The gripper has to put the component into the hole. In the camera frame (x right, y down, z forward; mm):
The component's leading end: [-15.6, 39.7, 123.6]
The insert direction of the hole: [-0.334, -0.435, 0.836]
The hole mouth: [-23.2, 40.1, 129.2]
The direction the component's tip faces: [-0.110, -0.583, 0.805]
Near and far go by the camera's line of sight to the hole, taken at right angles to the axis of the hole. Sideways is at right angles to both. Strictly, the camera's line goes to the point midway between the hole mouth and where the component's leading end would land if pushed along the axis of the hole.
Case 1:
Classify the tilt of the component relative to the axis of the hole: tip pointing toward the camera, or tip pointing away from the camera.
Toward

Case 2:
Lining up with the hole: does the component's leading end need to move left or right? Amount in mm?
Left, 5.8 mm

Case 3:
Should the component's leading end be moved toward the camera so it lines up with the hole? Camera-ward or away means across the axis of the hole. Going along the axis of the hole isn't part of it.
No

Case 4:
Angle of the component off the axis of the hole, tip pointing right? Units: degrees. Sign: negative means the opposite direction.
14
